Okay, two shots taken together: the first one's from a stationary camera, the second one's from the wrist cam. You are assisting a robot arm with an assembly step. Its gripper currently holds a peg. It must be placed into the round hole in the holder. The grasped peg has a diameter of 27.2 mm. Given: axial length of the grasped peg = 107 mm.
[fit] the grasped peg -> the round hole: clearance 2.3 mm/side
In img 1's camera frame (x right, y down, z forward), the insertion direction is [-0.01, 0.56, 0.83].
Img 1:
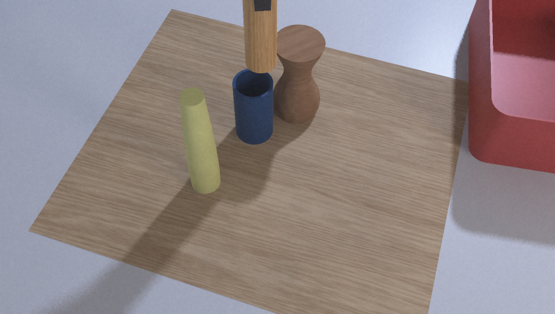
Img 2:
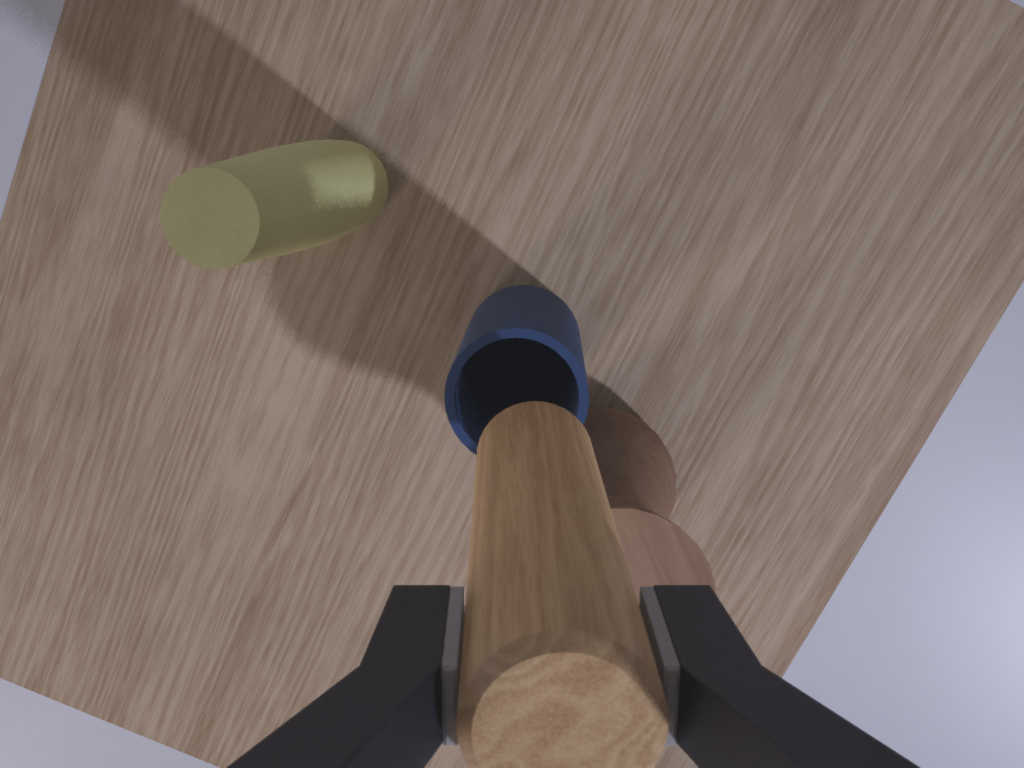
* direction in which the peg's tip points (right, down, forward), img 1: [-0.01, 0.60, 0.80]
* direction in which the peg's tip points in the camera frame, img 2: [0.00, -0.26, 0.97]
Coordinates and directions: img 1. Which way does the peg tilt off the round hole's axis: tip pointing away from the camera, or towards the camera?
towards
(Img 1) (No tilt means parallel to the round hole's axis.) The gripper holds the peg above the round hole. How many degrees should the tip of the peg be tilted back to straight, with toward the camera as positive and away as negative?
-3°
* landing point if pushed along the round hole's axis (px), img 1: [261, 78]
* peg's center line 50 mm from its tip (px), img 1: [260, 18]
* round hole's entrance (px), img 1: [252, 83]
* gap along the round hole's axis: 18.9 mm
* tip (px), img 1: [261, 63]
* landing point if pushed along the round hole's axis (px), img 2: [535, 429]
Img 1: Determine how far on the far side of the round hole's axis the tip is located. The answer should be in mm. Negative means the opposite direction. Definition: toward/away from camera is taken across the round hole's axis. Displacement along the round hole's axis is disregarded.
5.4
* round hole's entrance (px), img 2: [516, 399]
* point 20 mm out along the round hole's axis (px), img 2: [513, 422]
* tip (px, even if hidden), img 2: [534, 454]
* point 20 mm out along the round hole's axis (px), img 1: [252, 67]
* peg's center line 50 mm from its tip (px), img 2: [543, 544]
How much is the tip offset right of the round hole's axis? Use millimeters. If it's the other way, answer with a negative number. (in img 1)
7.8
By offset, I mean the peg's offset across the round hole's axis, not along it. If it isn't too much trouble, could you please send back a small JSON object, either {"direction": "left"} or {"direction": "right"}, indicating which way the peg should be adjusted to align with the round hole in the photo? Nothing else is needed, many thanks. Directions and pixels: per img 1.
{"direction": "left"}
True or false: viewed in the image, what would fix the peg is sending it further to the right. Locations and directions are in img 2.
False
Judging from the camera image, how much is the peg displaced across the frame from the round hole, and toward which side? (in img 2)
5.5 mm toward the right
